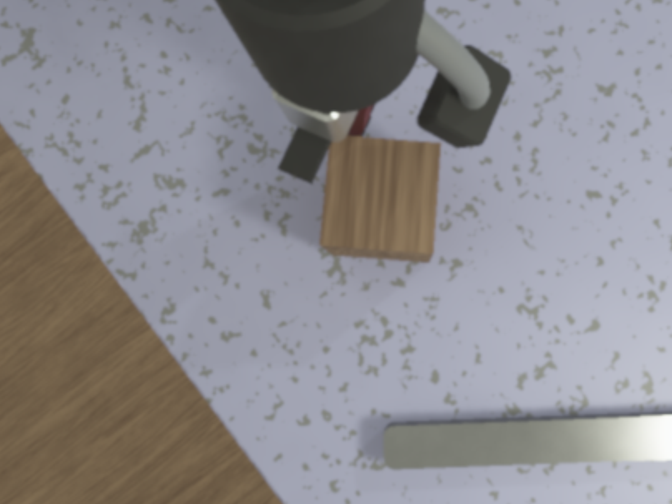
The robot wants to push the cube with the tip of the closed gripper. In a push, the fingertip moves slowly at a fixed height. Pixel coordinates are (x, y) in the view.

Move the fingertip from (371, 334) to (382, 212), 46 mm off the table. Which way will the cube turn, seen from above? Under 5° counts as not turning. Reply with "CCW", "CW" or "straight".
straight
